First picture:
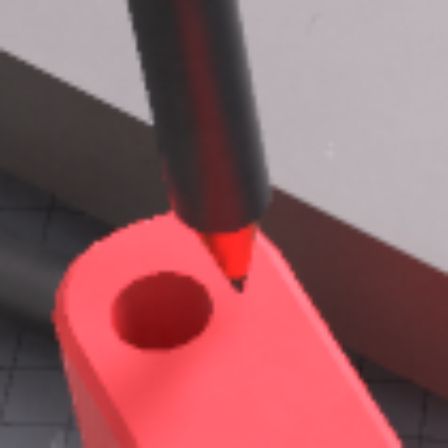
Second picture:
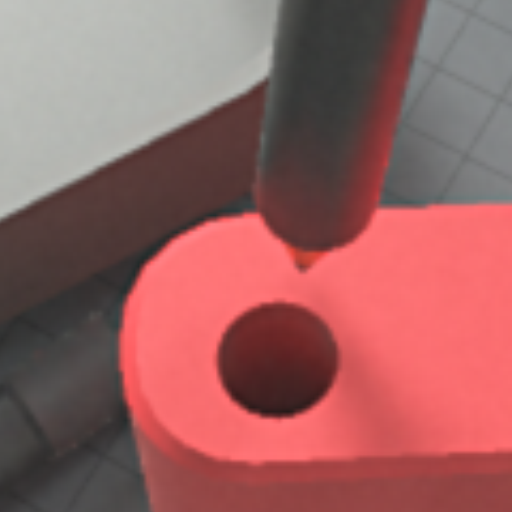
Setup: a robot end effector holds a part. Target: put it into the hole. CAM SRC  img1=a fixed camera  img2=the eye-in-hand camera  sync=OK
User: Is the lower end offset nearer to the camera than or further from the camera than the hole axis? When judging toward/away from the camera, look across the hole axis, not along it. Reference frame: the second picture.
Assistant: further

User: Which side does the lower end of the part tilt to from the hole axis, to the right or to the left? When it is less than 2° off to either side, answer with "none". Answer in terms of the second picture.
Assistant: left

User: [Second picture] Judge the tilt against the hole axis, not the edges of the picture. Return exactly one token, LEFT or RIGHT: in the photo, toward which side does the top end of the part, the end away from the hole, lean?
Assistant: RIGHT
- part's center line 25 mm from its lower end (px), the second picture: (324, 151)
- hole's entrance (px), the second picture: (277, 359)
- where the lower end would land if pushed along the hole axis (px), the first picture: (241, 297)

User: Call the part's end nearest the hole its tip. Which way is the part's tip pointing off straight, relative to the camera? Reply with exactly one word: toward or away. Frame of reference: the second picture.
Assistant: away

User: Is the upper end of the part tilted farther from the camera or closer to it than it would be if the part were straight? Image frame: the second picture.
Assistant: closer
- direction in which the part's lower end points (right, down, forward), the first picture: [-0.01, 0.59, 0.81]
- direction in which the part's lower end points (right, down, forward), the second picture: [-0.08, 0.50, 0.86]
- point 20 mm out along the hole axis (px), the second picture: (271, 268)
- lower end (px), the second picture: (302, 266)
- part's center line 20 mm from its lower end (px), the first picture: (216, 172)
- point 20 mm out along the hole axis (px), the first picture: (135, 181)
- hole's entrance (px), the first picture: (161, 311)
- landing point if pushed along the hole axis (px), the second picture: (302, 273)
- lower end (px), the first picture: (239, 289)
